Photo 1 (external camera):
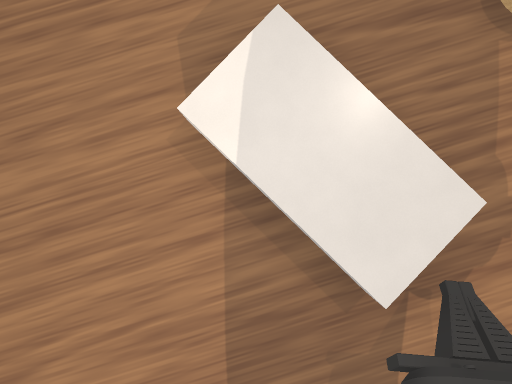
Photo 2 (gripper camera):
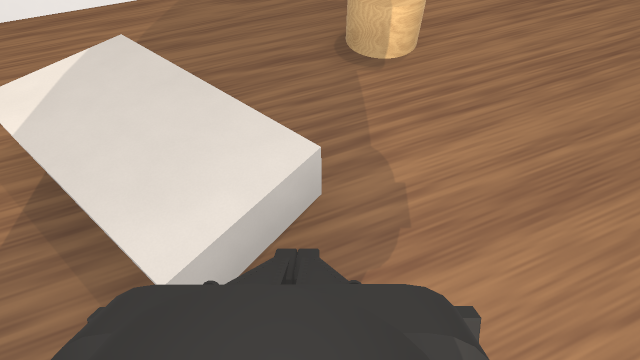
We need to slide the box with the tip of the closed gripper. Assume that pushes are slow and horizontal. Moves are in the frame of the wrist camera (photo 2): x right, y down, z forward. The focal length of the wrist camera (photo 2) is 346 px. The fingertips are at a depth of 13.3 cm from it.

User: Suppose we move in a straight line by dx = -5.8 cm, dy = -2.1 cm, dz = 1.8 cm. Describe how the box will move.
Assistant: It slides, and turns clockwise by about 10° (seen from above).

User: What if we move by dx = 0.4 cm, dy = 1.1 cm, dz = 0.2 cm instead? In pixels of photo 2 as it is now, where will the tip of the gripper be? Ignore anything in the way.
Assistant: (307, 284)
